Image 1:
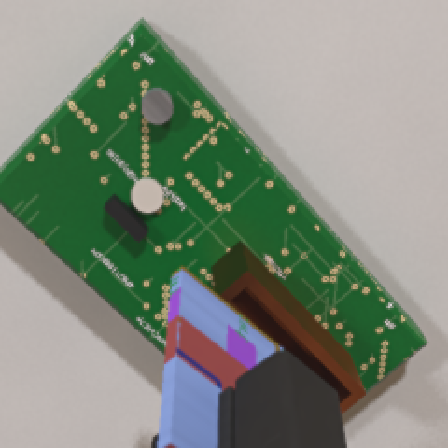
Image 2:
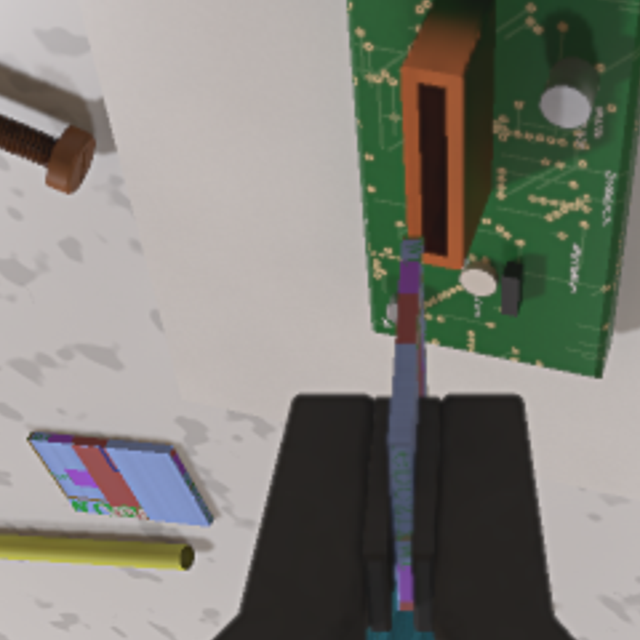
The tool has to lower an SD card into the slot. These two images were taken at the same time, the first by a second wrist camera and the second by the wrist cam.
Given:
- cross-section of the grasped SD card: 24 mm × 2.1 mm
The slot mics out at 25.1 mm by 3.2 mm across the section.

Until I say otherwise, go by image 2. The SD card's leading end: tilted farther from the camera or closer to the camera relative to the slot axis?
Farther

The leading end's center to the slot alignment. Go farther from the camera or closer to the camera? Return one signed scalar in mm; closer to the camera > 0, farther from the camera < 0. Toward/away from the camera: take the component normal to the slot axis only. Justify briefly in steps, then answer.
Image 2: leading end at (415, 321), slot at (433, 175)
Image 1: leading end at (239, 320), slot at (293, 348)
Let g be the gap along the axis, d the offset away from image 2's camera, and s the offset to the right in image 2
s ≈ 4.2 mm
In image 2 it looks 15.8 mm out along the axis: 0.71 g + 0.7 d - 0.01 s = 15.8
In image 1 it looks -5.9 mm out along the axis: 0.44 g - 0.89 d + 0.15 s = -5.9
Solving: g = 10.1 mm, d = 12.3 mm
So: 12.3

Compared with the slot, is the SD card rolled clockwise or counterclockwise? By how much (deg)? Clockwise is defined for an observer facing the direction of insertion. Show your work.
Across its leading end, its midline runs from (406, 321) to (425, 321)
Matched to the slot, that would run from (406, 320) to (425, 321)
So it's rolled about 2° counterclockwise
So: Counterclockwise, 2°
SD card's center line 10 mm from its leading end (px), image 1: (239, 369)
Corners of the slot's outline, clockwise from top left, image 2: (417, 82), (446, 87), (448, 257), (422, 252)
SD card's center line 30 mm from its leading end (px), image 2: (405, 518)
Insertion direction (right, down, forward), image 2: [0.25, -0.76, 0.60]
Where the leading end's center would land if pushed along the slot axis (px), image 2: (440, 258)
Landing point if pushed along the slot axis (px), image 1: (234, 293)

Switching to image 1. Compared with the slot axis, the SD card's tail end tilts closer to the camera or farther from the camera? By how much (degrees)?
Farther, 15°
